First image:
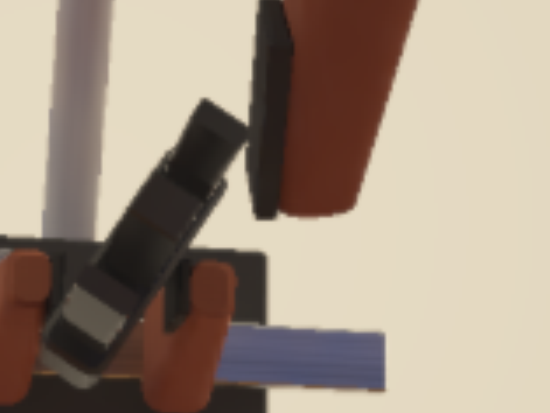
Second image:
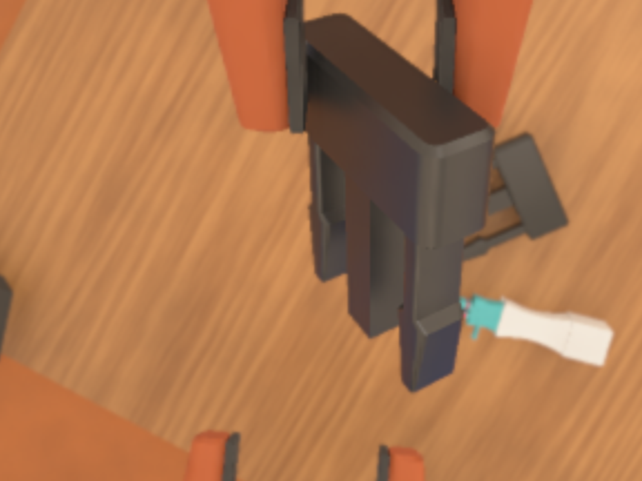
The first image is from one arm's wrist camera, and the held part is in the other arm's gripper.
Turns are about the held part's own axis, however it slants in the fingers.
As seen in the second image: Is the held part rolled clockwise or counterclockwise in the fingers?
Counterclockwise
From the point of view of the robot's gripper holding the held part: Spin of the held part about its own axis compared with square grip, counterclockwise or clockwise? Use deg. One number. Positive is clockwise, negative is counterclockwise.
-31
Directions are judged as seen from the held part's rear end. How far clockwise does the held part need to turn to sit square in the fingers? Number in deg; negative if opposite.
31
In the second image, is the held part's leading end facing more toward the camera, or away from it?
Away
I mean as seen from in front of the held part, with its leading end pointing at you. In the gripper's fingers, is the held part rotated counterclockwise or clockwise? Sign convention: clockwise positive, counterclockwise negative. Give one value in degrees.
31
